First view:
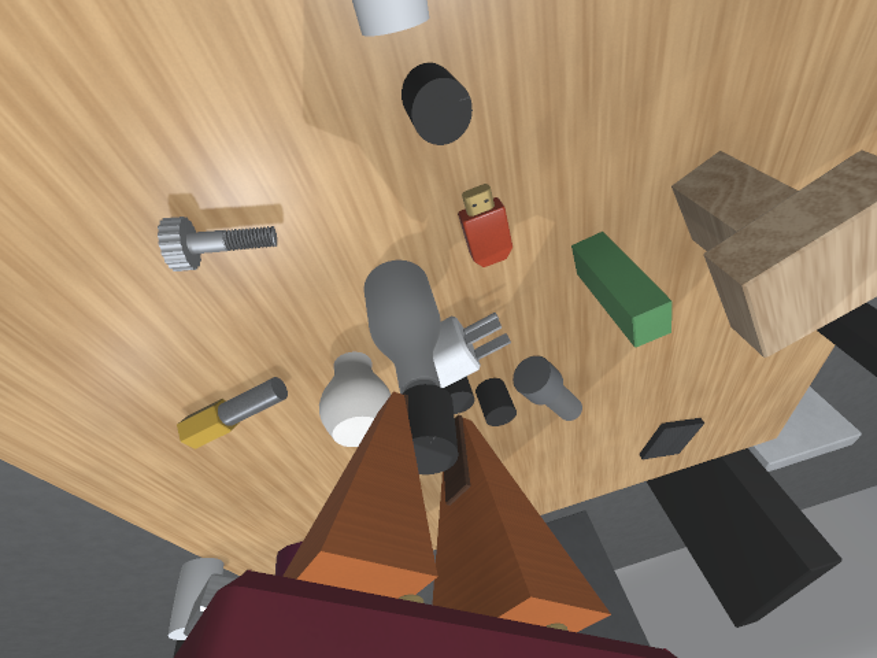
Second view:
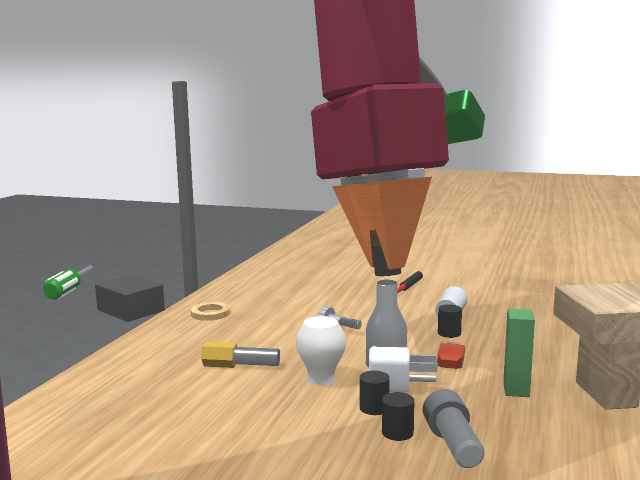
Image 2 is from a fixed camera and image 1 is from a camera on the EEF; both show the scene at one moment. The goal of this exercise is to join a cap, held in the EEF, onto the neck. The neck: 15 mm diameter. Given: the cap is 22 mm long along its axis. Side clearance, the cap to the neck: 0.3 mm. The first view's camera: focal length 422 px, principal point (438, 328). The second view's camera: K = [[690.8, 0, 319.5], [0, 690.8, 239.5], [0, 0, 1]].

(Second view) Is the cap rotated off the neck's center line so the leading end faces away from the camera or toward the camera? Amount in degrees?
9° toward
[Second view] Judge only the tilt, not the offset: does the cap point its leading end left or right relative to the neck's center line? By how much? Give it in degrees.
6° right
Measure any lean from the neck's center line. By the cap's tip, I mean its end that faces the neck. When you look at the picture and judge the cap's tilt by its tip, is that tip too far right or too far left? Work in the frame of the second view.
The tip is too far right.
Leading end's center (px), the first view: (425, 403)
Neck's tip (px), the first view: (420, 390)
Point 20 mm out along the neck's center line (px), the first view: (431, 437)
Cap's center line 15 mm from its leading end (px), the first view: (426, 437)
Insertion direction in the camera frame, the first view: [-0.21, -0.66, 0.72]
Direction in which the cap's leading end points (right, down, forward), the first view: [-0.05, -0.60, 0.80]
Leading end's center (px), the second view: (388, 274)
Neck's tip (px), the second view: (387, 282)
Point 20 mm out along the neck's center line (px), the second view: (387, 256)
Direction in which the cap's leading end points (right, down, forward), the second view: [0.09, 0.99, 0.07]
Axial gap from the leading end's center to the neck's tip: 6.2 mm
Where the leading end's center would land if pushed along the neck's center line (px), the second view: (388, 282)
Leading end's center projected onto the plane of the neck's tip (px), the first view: (422, 389)
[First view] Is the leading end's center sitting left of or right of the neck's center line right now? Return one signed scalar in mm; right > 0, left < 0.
0.6
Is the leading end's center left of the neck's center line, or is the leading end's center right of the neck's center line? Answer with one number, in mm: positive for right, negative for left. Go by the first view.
0.6
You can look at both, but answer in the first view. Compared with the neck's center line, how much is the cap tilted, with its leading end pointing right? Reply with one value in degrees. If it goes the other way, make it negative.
8
